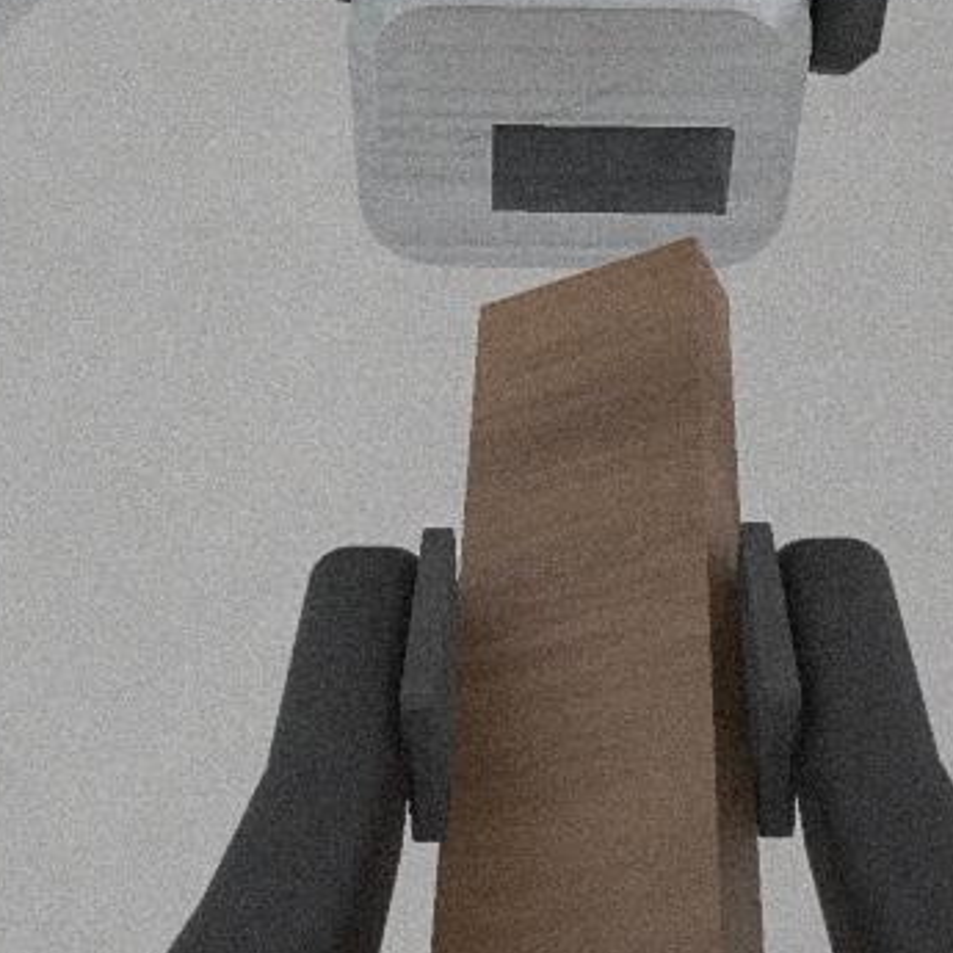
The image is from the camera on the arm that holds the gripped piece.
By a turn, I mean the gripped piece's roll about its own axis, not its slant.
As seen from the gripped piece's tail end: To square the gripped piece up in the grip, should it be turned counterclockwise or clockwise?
Clockwise
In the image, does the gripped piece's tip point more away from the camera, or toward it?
Away
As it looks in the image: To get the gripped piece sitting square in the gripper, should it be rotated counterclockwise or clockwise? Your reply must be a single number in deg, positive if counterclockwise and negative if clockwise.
-23
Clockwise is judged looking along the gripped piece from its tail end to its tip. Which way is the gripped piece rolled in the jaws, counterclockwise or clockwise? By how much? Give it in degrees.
Counterclockwise, 23°
